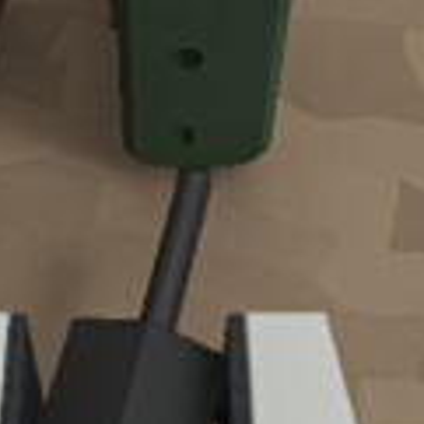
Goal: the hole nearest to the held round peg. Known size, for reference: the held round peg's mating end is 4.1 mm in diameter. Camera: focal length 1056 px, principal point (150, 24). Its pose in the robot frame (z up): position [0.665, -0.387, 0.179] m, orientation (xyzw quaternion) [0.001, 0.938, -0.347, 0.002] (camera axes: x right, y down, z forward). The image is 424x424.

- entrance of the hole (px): (186, 59)
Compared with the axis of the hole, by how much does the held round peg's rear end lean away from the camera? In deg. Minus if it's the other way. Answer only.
3
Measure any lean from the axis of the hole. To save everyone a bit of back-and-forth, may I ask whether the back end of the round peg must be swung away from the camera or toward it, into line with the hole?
Toward
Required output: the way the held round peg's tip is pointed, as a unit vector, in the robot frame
[-0.25, -0.97, 0.07]
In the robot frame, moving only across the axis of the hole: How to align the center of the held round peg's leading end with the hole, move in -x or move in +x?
+x
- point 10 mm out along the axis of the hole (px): (188, 125)
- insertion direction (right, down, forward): [0.00, -0.76, 0.65]
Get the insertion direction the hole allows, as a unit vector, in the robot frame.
[0.00, -1.00, 0.00]
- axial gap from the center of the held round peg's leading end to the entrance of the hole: 17.3 mm
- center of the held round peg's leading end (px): (196, 177)
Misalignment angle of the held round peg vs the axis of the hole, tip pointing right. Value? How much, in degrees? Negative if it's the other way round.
15
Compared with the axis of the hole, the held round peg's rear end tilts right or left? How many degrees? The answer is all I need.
left, 15°
